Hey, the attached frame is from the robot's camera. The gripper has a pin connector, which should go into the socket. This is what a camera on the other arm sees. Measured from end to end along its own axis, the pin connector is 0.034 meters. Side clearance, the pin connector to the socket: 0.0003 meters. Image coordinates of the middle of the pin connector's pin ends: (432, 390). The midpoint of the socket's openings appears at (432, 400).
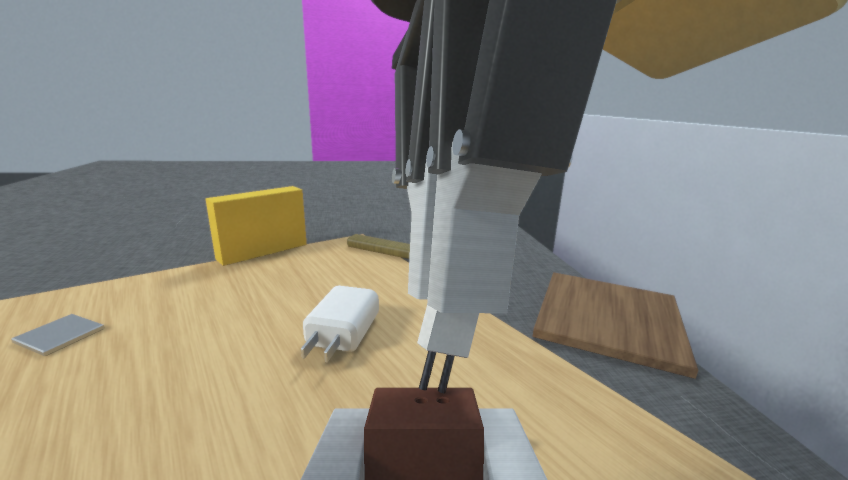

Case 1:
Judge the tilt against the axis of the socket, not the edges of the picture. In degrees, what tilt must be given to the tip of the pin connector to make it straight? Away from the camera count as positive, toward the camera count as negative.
+10°
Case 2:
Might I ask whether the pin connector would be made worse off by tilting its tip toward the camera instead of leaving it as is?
Yes
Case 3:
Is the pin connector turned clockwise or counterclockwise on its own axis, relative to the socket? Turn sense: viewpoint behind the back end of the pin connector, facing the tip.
Counterclockwise
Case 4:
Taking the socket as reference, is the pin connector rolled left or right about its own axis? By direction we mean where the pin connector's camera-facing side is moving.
Right
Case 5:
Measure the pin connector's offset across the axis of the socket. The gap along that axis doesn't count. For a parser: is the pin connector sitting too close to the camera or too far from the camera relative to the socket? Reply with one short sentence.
It is too far from the camera.
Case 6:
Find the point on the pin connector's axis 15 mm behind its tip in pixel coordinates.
(448, 328)
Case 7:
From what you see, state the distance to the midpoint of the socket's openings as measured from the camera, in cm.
9.9 cm
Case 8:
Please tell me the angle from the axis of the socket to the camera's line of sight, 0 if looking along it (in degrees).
63°
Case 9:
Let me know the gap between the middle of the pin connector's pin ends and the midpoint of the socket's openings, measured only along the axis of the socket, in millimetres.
1.4 mm
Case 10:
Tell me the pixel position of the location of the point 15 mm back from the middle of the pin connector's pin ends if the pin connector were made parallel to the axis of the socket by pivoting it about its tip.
(432, 328)
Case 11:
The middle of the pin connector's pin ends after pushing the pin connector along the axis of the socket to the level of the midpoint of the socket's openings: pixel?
(432, 396)
